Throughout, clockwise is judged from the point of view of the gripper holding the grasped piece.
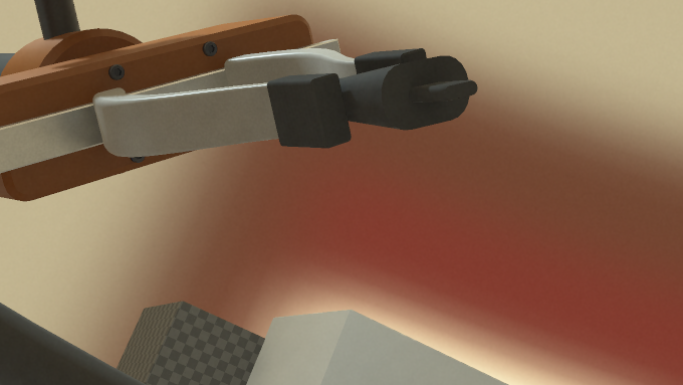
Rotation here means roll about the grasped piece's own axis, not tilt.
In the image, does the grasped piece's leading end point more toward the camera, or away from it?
Toward

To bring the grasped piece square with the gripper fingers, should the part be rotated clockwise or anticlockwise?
Clockwise

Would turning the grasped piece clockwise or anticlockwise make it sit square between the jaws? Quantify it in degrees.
Clockwise, 4°
